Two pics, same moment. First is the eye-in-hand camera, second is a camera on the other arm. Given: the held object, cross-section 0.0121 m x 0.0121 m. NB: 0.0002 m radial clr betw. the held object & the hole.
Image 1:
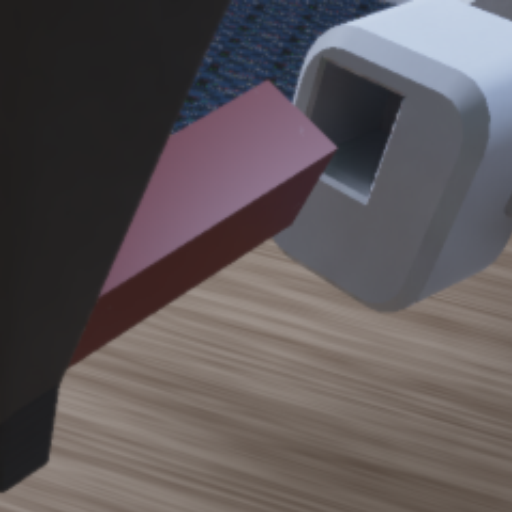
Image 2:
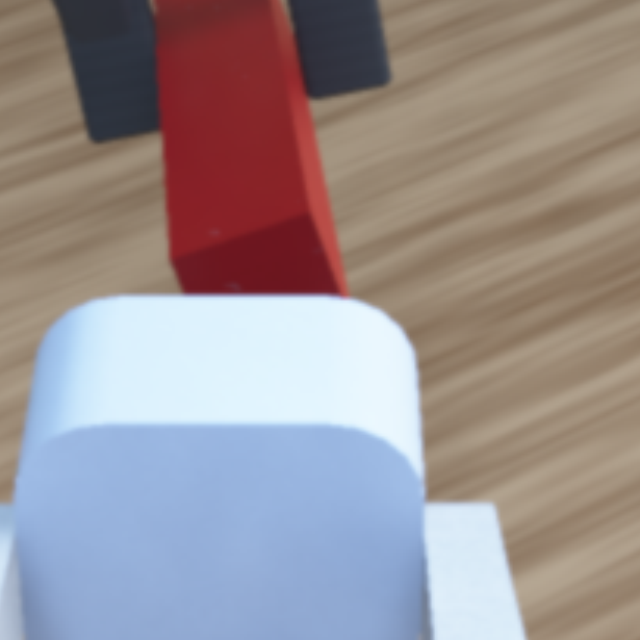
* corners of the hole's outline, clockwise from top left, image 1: (323, 61), (400, 97), (364, 199), (295, 160)
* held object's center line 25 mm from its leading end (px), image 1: (131, 246)
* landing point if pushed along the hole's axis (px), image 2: (261, 387)
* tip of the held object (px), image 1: (280, 155)

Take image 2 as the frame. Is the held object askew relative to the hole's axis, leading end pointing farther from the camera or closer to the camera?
closer

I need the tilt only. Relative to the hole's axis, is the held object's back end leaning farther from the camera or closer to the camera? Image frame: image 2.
farther
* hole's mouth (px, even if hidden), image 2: (274, 397)
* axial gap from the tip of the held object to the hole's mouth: 12.8 mm
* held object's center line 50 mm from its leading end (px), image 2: (234, 82)
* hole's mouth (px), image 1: (344, 131)
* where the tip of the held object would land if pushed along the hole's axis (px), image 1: (352, 127)

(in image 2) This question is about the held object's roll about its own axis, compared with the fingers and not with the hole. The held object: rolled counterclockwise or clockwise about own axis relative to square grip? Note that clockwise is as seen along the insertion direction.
clockwise
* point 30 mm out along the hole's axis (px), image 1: (168, 200)

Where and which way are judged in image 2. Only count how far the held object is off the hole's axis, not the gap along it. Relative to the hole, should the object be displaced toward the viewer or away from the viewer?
Away from the viewer

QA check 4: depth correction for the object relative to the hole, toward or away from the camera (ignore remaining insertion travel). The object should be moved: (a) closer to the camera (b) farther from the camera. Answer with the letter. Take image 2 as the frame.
b
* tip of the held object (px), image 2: (264, 299)

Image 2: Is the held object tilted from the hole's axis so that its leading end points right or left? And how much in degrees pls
right, 4°

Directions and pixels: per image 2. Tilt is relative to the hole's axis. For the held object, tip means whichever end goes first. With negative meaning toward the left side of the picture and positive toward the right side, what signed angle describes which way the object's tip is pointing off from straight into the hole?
+4°
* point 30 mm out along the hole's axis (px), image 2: (278, 203)

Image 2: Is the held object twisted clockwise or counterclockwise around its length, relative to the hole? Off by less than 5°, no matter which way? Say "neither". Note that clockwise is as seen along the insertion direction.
clockwise

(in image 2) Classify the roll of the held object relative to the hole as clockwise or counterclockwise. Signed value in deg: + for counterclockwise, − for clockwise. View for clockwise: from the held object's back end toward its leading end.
-19

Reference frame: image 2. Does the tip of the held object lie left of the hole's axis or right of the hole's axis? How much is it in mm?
left, 1.0 mm
